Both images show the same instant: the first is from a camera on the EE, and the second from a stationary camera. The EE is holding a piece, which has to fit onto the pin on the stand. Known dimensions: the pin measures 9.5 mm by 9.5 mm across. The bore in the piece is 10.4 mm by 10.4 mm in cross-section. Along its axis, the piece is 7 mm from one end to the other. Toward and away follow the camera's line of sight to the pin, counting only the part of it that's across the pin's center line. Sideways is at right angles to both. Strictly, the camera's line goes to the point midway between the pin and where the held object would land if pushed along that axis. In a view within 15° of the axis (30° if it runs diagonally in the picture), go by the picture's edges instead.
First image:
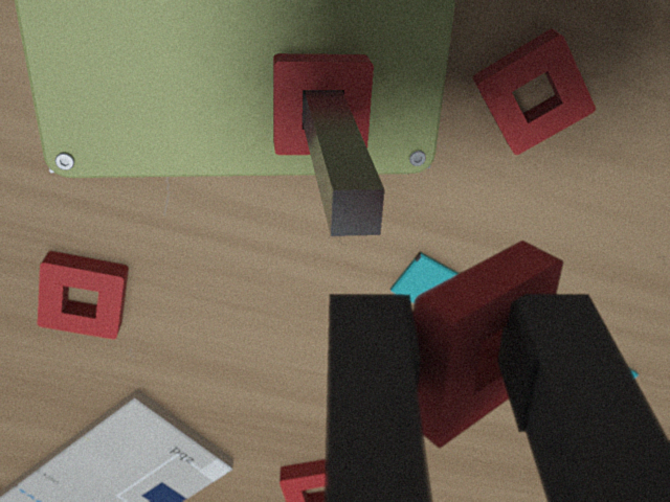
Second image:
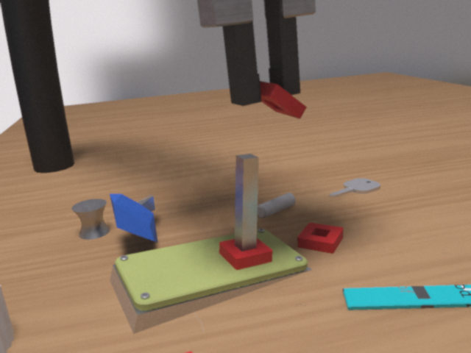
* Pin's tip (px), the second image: (247, 156)
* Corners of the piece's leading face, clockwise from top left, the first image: (412, 296), (524, 237), (502, 355), (401, 422)
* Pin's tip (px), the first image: (357, 213)
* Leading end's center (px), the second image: (273, 105)

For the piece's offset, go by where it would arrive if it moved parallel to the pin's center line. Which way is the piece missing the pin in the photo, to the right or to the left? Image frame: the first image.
It's missing it to the right.

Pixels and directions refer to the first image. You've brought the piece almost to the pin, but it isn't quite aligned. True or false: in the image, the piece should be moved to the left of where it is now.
True

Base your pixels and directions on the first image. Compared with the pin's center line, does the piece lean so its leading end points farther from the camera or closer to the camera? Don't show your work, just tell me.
Closer

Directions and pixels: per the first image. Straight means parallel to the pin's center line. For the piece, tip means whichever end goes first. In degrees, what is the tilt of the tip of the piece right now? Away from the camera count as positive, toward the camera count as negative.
-14.5°
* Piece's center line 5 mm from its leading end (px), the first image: (488, 346)

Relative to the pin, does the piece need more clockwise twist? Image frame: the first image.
Yes.
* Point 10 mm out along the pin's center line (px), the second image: (247, 138)

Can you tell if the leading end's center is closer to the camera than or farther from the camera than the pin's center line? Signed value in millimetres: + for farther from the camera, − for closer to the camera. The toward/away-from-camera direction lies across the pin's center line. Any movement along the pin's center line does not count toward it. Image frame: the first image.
+9.9
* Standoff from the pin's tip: 28.6 mm
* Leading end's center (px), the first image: (463, 329)
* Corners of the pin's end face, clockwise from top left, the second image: (235, 155), (250, 153), (258, 157), (243, 159)
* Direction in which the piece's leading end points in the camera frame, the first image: [-0.64, -0.43, 0.64]
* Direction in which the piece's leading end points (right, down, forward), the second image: [-0.49, 0.87, 0.02]
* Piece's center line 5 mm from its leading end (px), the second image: (277, 97)
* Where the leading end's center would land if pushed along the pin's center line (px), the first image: (419, 237)

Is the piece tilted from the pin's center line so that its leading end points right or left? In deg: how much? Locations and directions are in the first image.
29.1° left

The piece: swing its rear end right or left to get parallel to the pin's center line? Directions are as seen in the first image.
Left
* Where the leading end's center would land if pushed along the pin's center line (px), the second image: (271, 156)

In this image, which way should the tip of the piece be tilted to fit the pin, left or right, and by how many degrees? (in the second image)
Right, 27.6 degrees

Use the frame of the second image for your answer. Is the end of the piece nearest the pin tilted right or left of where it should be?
left
